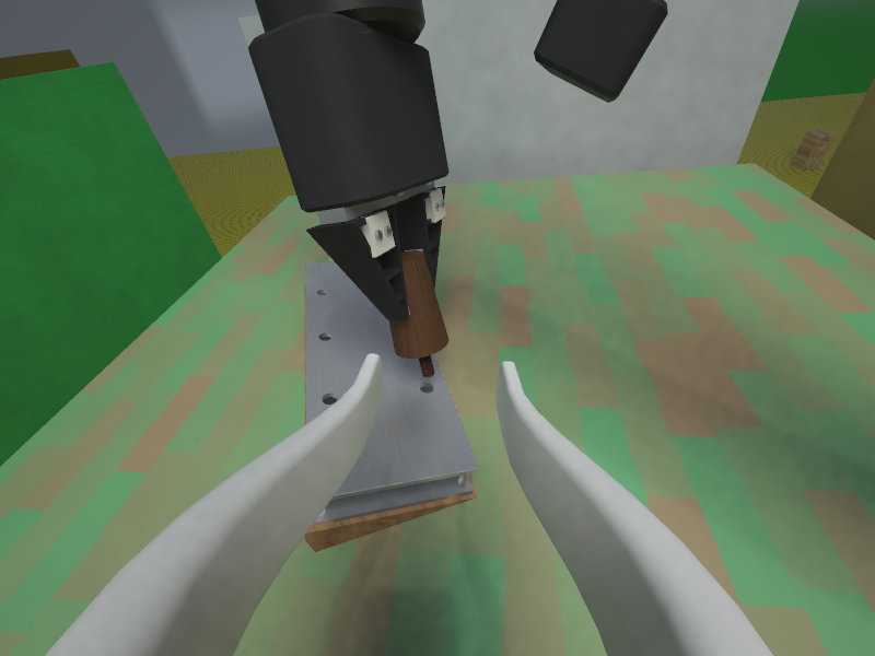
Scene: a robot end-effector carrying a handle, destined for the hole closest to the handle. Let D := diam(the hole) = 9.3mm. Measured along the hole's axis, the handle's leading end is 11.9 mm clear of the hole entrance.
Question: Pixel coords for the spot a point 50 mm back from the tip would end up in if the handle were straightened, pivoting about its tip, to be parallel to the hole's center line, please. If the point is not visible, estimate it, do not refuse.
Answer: x=438, y=309
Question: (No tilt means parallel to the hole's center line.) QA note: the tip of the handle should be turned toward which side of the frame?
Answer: Left
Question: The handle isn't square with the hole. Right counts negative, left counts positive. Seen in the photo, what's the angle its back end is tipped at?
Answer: 19.0°
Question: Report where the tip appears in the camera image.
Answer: x=428, y=374
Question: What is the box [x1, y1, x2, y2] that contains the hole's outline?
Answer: [419, 382, 433, 393]
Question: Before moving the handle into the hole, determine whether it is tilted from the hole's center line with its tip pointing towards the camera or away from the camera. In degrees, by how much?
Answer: towards, 10.2 degrees
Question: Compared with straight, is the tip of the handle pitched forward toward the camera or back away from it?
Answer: The tip is pitched forward toward the camera.
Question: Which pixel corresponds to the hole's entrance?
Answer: x=426, y=387
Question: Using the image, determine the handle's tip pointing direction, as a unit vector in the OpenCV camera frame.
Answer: [0.19, 0.89, 0.42]
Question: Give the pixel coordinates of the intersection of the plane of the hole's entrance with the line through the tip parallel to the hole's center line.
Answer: x=426, y=387
